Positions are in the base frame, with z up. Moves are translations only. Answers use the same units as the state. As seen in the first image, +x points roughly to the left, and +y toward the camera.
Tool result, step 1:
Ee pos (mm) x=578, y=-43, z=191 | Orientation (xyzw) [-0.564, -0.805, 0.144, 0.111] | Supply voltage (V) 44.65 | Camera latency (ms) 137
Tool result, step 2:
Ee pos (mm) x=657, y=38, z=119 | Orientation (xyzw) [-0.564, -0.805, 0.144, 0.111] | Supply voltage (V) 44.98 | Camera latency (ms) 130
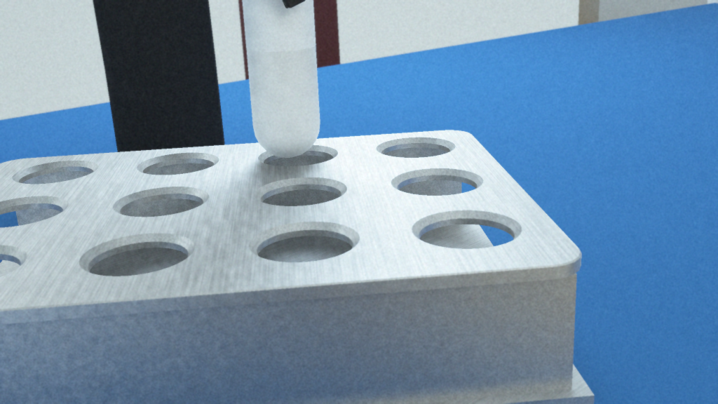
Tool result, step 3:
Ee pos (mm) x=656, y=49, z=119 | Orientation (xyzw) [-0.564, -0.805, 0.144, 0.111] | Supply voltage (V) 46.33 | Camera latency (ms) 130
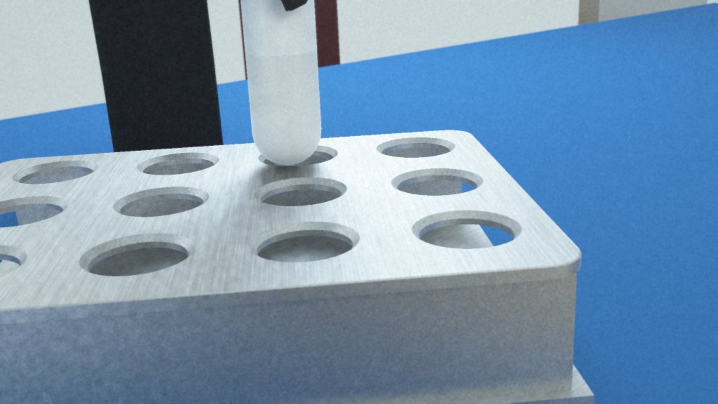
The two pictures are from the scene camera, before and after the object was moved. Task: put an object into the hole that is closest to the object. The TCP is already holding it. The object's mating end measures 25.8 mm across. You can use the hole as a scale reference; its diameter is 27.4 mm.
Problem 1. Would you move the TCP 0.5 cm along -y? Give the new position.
x=656, y=44, z=119
